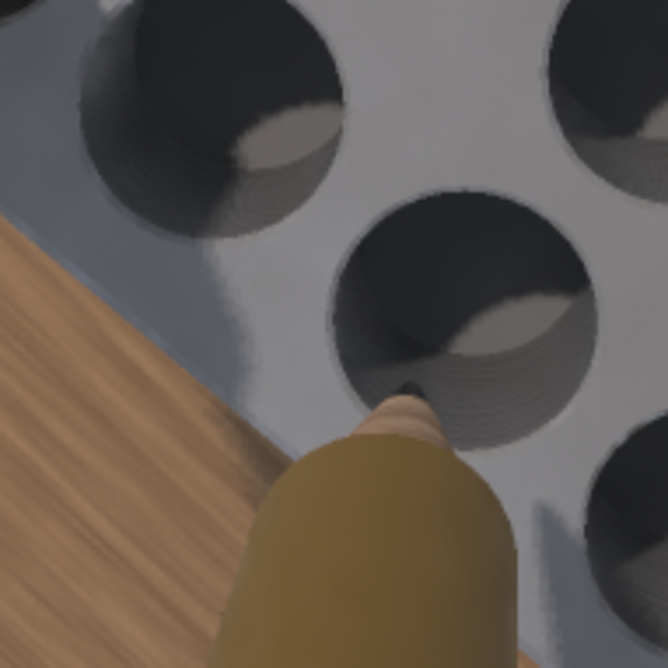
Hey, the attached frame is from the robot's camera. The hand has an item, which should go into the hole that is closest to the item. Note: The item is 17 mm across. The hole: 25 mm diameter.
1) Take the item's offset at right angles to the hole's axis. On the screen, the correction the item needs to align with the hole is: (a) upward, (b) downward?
(b) downward

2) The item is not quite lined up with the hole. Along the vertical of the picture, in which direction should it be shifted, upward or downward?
Downward

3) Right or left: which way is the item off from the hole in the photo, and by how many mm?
Left, 3.1 mm

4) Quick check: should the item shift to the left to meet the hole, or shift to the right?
It should shift to the right.
